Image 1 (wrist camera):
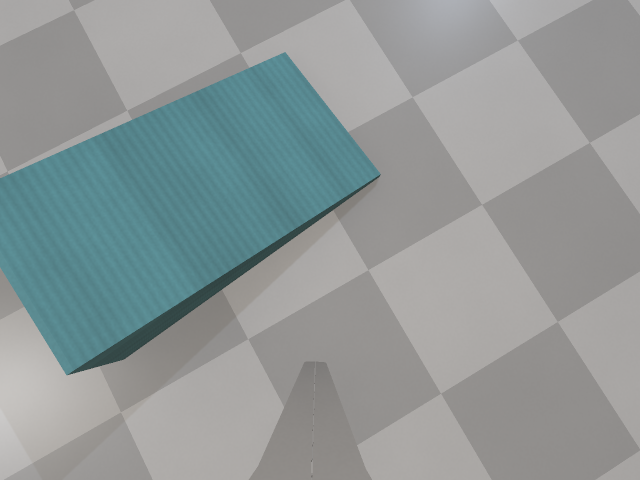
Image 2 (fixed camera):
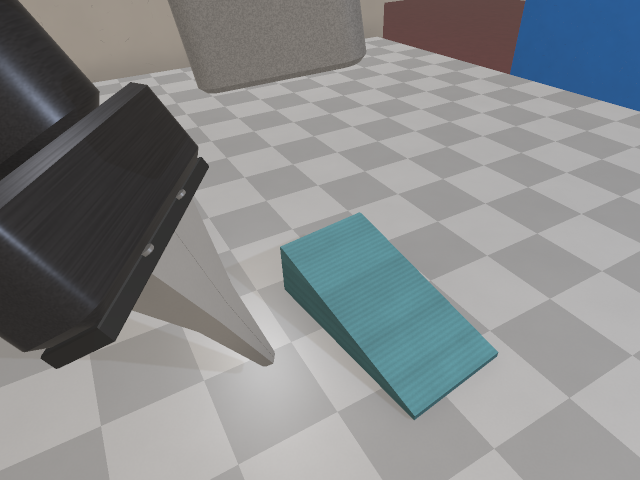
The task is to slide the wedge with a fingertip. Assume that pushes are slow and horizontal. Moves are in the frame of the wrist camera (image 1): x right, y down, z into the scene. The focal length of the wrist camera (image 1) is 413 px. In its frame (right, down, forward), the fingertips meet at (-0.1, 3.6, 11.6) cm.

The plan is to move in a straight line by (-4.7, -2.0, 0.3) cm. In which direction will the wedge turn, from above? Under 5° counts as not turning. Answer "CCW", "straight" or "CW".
CW

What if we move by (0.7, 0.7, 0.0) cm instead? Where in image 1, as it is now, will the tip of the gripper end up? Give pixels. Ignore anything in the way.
(338, 392)

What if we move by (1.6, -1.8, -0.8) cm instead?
(375, 309)
